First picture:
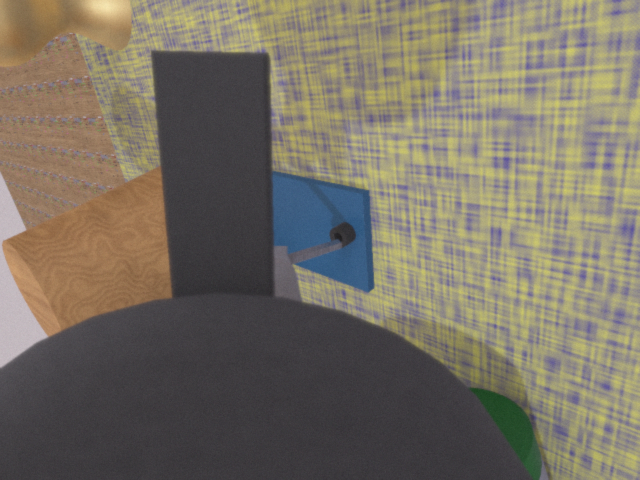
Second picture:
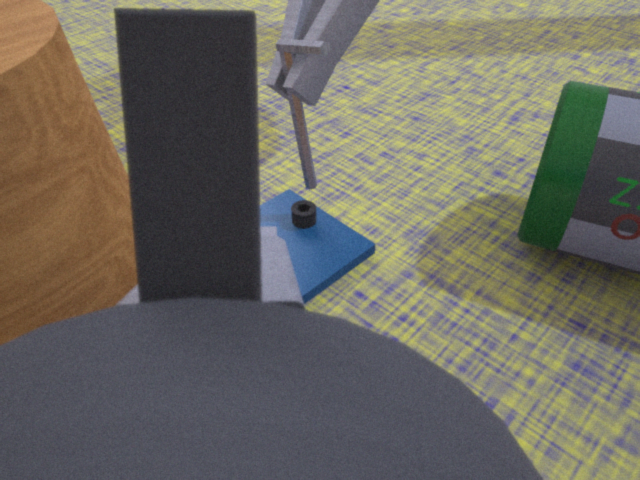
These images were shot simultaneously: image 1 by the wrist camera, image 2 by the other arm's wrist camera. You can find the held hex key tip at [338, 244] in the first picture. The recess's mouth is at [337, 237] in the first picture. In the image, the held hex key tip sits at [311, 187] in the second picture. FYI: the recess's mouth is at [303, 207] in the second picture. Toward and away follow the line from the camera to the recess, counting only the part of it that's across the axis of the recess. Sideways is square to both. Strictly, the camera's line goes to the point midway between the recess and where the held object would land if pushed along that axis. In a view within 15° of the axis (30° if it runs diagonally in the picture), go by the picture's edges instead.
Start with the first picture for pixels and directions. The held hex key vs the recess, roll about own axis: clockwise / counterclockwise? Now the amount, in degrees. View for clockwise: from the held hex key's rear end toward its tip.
Unclear from this view: probably between 8° clockwise and 23° counterclockwise. I'd look again from closer, or from another side.
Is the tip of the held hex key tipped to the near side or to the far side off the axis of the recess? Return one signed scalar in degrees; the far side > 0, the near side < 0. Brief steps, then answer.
Tip at [338, 244]
20 mm back along its center line: [307, 253]
If it were straight, that would be at [307, 263]
The difference has a component of 3.7 px to the near side
At about 1.43 px/mm, that's 3.7 / 1.43 = 2.6 mm
Its rear end leans asin(2.6 / 20) = 7° that way, so its tip points to the far side
Answer: 7
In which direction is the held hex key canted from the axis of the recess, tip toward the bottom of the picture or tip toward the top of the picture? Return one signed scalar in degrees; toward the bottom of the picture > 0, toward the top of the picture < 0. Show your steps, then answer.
Tip at [338, 244]
20 mm back along its center line: [307, 253]
If it were straight, that would be at [307, 263]
The difference has a component of 8.0 px toward the top of the picture
At about 2.37 px/mm, that's 8.0 / 2.37 = 3.4 mm
Its rear end leans asin(3.4 / 20) = 10° that way, so its tip points toward the bottom of the picture
Answer: 10
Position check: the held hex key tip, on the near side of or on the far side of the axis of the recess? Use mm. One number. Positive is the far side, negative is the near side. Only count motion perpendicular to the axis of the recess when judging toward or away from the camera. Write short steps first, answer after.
The first picture: tip at [338, 244], recess at [337, 237]
The second picture: tip at [311, 187], recess at [303, 207]
Let g be the gap along the axis, d the offset away from the first picture's camera, and s the offset downward in the first picture
s ≈ 2.5 mm
In the first picture it looks 1.5 mm out along the axis: 0.75 g + 0.66 d - 0.01 s = 1.5
In the second picture it looks 8.4 mm out along the axis: 0.78 g - 0.61 d - 0.12 s = 8.4
Solving: g = 6.9 mm, d = -5.5 mm
Answer: -5.5
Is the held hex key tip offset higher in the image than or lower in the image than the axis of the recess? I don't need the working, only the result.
Lower
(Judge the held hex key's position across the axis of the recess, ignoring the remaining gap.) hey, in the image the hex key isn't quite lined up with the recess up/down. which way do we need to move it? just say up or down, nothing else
up
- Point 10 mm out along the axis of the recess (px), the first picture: [324, 246]
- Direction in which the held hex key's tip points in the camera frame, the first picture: [0.67, -0.20, 0.72]
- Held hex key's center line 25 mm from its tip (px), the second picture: [301, 130]
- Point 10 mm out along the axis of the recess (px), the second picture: [303, 188]
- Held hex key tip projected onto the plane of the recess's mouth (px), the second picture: [311, 200]
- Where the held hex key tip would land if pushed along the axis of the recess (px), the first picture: [347, 238]
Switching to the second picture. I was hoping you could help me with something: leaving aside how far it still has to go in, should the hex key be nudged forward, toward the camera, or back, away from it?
forward
